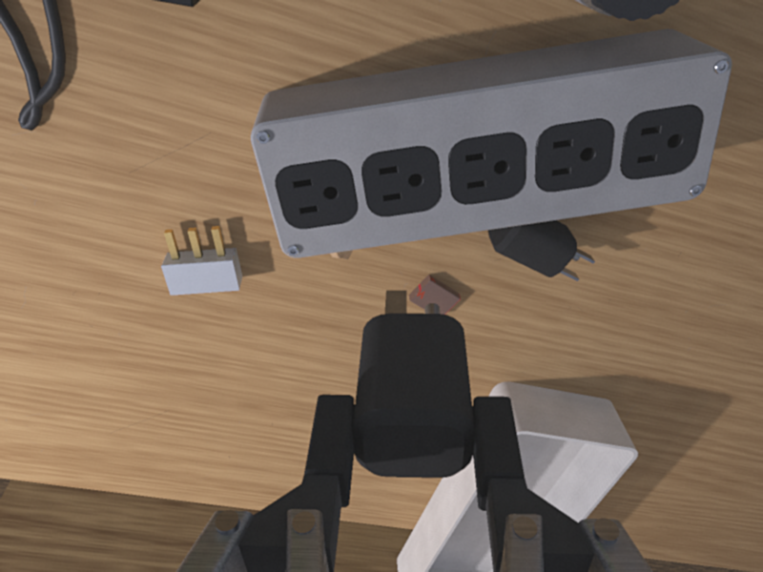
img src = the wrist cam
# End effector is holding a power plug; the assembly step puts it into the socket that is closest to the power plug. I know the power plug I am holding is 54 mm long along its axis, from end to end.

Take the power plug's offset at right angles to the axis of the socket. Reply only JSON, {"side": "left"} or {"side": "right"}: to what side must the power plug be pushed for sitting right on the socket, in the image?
{"side": "right"}

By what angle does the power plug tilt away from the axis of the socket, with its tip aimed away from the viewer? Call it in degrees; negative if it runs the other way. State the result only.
0

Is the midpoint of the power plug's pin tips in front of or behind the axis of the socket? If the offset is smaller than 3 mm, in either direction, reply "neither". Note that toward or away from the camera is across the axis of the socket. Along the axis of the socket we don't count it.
neither

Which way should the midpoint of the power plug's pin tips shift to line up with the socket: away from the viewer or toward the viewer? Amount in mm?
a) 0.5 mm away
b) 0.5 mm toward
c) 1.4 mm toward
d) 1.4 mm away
c

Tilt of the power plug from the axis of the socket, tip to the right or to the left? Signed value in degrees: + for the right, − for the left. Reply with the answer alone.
6

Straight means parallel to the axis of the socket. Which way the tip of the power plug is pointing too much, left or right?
It points too much to the right.

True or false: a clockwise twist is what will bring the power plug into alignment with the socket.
False
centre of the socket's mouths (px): (402, 182)
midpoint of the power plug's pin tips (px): (413, 307)
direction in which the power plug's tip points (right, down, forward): [0.04, -0.60, 0.80]
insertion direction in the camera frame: [-0.06, -0.58, 0.81]
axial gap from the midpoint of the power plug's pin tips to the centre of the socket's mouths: 85.0 mm
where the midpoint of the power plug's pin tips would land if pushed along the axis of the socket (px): (392, 187)
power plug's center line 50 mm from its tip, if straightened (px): (435, 434)
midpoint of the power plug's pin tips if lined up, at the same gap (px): (427, 301)
